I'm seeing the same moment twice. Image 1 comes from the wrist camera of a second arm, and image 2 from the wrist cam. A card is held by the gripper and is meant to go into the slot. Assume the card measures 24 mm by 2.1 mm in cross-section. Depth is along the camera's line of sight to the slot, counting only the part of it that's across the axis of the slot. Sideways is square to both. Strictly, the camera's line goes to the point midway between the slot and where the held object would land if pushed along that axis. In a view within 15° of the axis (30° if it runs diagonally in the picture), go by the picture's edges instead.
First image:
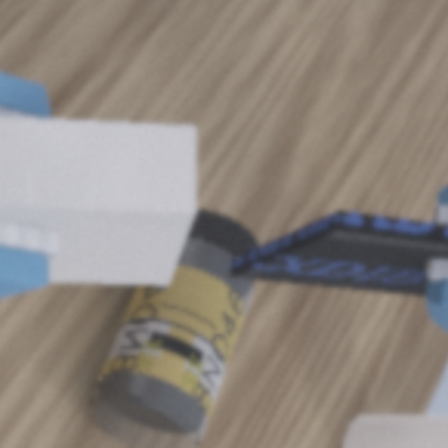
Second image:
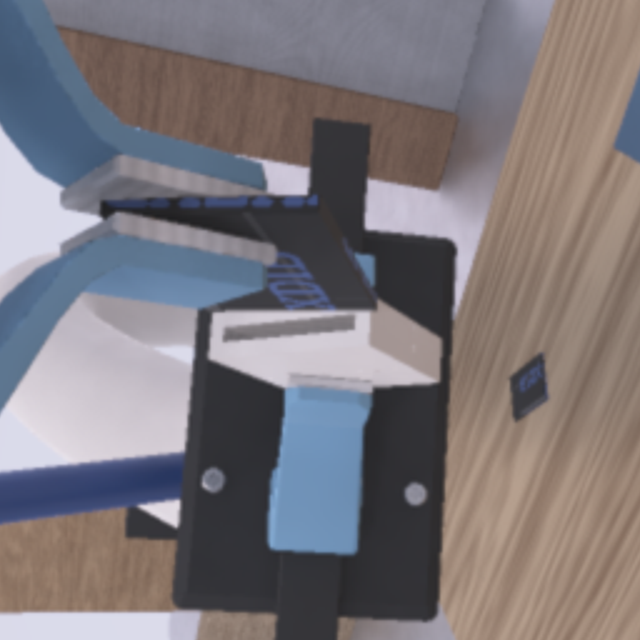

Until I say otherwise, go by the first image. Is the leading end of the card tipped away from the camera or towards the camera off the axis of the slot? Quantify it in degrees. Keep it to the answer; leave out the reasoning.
Towards, 18 deg

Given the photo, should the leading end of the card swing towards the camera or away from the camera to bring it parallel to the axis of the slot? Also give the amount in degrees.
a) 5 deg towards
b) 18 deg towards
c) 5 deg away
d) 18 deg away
d

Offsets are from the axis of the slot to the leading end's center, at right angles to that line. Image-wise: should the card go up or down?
Up

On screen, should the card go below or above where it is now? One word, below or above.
above

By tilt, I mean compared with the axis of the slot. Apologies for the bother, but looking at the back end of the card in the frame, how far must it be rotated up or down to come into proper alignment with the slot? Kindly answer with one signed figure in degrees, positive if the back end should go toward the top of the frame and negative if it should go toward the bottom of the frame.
+4°

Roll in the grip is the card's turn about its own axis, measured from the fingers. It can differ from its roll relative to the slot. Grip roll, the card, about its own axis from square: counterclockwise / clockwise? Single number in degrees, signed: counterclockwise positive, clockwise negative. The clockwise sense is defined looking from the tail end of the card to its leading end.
-2

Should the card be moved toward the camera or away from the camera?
toward the camera

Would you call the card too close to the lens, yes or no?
No
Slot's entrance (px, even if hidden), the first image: [180, 216]
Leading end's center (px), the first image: [278, 246]
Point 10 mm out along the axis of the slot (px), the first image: [281, 219]
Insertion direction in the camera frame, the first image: [-0.99, 0.00, -0.14]
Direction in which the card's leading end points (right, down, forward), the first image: [-0.89, 0.00, -0.45]
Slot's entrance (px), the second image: [286, 328]
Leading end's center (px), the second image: [292, 304]
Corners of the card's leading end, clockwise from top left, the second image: [209, 296], [378, 296], [377, 311], [208, 311]
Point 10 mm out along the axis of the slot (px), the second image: [246, 308]
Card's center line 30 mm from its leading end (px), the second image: [214, 212]
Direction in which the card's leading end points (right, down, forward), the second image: [0.14, 0.15, 0.98]
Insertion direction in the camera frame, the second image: [0.45, 0.15, 0.88]
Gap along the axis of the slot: 11.2 mm
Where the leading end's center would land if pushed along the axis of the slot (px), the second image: [335, 326]
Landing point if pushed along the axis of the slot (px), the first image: [173, 243]

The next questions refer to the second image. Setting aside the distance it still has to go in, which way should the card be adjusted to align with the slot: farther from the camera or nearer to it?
Farther
